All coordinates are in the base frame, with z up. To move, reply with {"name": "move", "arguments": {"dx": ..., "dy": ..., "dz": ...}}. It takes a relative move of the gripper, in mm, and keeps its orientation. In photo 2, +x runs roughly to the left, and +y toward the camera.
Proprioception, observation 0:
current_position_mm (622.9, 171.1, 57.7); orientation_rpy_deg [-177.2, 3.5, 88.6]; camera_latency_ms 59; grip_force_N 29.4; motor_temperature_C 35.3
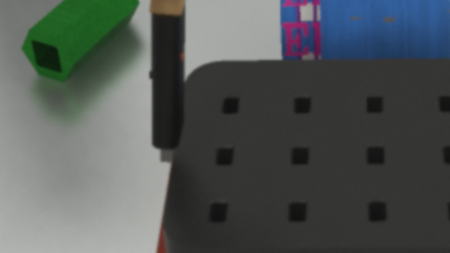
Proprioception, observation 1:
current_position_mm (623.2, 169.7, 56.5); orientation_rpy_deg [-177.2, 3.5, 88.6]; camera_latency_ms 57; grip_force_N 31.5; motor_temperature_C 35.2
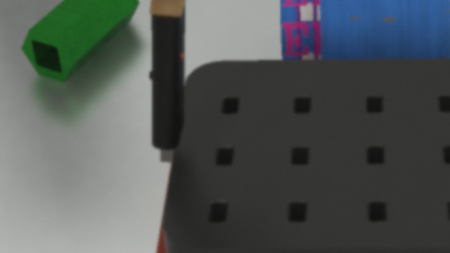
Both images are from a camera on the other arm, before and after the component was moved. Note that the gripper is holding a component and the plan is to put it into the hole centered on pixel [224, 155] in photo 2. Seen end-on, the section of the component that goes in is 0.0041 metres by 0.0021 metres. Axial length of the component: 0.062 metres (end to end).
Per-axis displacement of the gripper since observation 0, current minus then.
(0.3, -1.4, -1.2)
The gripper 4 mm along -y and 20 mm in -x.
{"name": "move", "arguments": {"dx": -20.0, "dy": -4.0, "dz": 0.0}}
